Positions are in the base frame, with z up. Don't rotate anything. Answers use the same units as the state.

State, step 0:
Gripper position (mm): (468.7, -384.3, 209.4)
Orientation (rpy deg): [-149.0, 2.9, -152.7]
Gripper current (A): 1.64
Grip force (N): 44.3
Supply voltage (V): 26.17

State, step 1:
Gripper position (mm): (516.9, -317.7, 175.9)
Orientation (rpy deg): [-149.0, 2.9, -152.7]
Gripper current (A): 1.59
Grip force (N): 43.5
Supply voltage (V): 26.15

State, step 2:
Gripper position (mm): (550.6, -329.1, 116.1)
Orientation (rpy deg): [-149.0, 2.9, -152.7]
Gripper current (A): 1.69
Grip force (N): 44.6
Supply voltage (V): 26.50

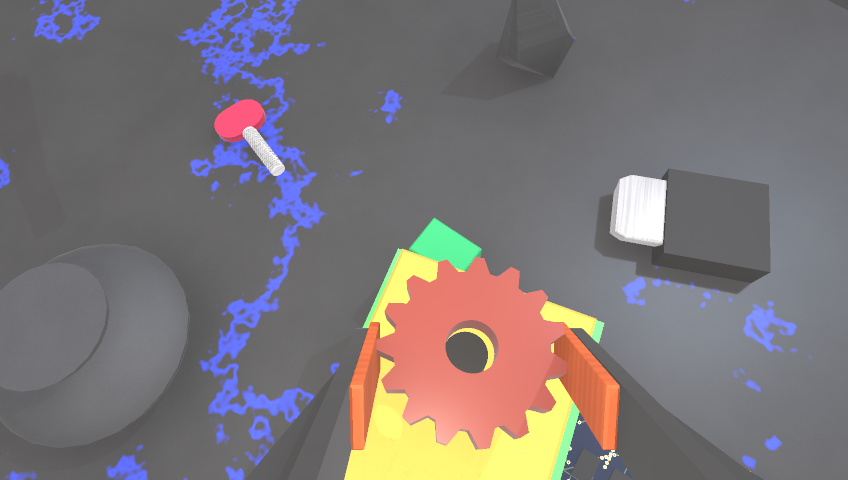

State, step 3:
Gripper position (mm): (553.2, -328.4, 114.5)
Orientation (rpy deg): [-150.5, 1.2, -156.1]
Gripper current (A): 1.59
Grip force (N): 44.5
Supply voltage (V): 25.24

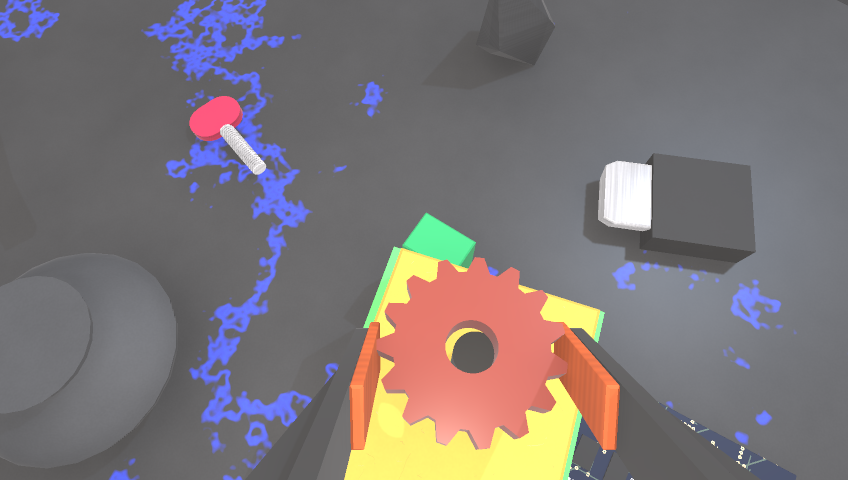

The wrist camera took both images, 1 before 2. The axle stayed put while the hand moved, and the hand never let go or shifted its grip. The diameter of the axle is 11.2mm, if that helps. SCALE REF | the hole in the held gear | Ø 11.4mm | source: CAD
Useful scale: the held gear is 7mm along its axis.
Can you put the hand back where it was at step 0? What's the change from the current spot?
(-84.5, -55.9, 94.9)
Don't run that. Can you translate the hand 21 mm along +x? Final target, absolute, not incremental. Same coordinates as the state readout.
(574.2, -328.4, 114.5)
